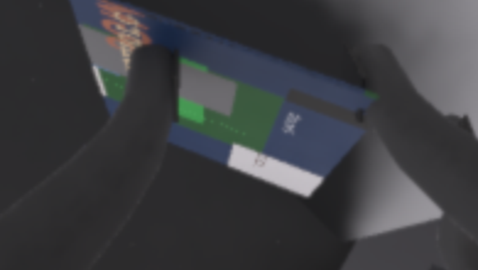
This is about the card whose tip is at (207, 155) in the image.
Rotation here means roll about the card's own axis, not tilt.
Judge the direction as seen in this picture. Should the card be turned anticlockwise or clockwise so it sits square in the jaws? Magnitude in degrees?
anticlockwise, 21 deg

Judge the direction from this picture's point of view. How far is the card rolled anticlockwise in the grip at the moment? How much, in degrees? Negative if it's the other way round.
-21
